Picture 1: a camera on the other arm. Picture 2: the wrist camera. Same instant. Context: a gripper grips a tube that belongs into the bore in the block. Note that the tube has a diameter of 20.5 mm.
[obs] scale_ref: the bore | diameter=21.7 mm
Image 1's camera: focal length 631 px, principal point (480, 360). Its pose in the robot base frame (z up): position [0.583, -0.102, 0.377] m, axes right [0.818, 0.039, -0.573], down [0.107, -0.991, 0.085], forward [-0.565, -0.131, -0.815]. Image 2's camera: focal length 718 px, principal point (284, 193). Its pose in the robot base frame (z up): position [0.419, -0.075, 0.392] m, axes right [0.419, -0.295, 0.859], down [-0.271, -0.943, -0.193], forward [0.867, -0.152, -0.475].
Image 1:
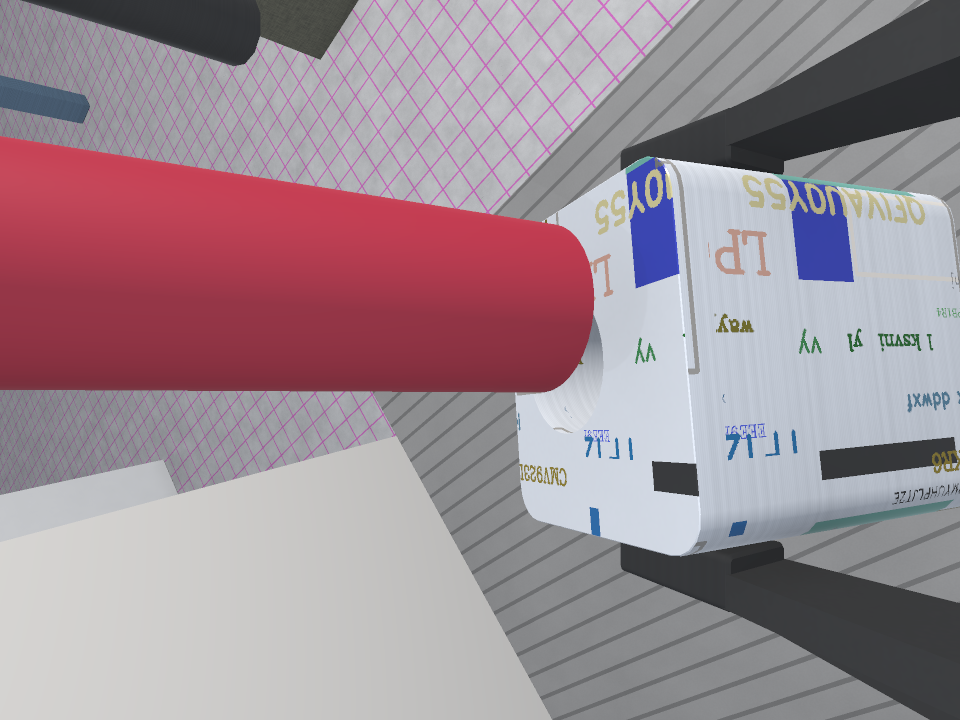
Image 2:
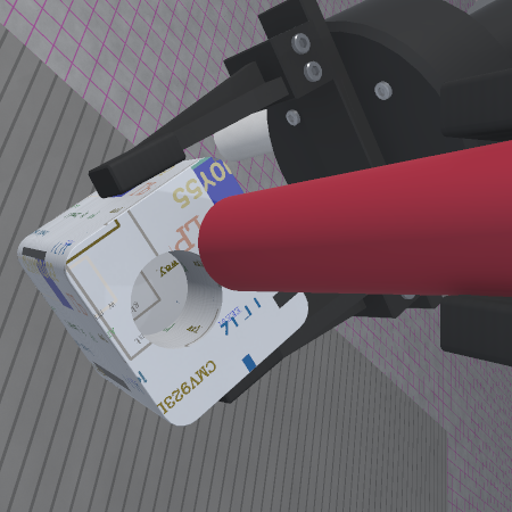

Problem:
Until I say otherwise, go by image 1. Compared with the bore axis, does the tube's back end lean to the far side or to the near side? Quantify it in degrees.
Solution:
5 degrees to the near side

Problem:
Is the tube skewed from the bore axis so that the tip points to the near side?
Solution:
no

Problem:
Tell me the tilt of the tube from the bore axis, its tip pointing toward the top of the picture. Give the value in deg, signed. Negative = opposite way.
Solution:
-3

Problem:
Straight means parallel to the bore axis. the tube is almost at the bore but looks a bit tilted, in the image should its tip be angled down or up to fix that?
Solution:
its tip should be angled up.

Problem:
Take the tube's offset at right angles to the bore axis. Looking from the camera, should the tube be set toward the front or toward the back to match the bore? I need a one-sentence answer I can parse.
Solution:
It should be set toward the back.

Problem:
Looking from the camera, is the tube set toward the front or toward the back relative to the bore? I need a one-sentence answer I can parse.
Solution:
It is set toward the front.

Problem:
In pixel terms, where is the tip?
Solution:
(541, 308)

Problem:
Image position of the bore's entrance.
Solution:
(562, 361)

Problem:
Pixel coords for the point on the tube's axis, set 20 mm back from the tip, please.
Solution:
(386, 296)

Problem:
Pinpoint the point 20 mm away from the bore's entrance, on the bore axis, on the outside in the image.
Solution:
(436, 364)

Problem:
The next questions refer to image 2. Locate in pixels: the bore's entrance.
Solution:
(178, 299)

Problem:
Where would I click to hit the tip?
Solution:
(240, 242)

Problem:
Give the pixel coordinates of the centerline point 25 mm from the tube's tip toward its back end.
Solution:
(309, 236)

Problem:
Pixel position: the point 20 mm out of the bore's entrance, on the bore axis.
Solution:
(217, 310)

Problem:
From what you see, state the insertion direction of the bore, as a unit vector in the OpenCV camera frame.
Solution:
[-0.51, 0.02, 0.86]

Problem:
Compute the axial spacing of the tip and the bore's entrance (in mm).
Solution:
11.4

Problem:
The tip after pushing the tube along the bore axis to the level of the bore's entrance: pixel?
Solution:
(217, 240)

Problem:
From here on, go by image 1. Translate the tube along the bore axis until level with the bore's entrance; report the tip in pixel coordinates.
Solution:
(618, 310)
